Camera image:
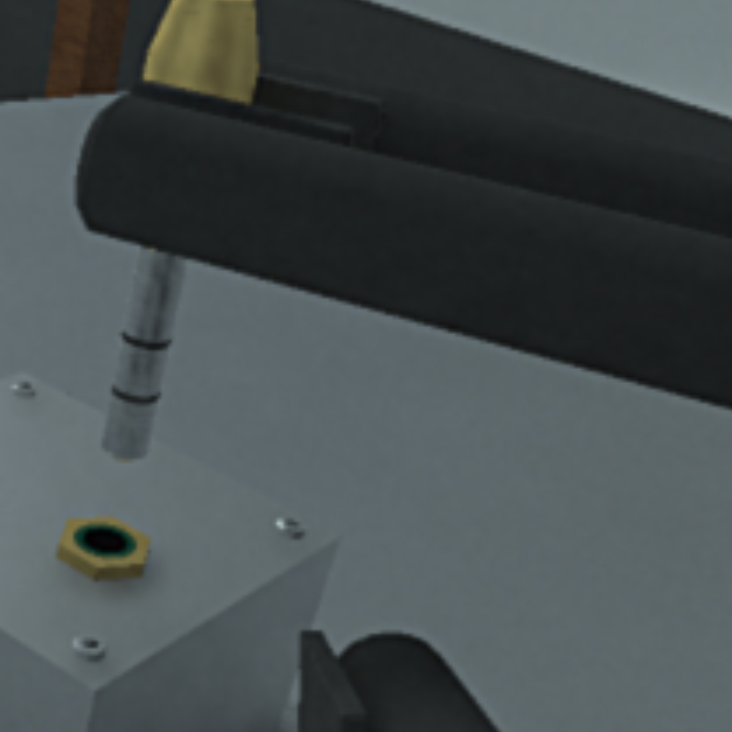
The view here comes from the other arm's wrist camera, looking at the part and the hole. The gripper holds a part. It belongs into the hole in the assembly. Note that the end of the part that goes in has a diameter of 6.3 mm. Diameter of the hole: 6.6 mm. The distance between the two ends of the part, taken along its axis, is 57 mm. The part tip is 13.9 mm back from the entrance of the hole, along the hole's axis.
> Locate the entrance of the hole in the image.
[105, 540]
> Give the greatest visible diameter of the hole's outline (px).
48 px
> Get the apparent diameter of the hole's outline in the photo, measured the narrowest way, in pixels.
25 px
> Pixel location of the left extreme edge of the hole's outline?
[81, 536]
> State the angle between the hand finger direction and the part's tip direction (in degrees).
90°
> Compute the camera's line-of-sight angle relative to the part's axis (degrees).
62°
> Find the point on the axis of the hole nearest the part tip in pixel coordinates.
[122, 453]
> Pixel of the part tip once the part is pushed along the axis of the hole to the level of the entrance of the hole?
[105, 540]
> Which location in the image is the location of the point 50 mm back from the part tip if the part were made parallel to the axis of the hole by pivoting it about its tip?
[202, 61]
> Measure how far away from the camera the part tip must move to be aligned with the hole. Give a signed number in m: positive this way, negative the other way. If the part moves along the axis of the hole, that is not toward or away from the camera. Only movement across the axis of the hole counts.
0.000
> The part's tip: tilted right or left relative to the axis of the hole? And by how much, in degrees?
0°
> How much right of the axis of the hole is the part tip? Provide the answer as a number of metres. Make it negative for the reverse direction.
0.000
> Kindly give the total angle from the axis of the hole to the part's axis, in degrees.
0°
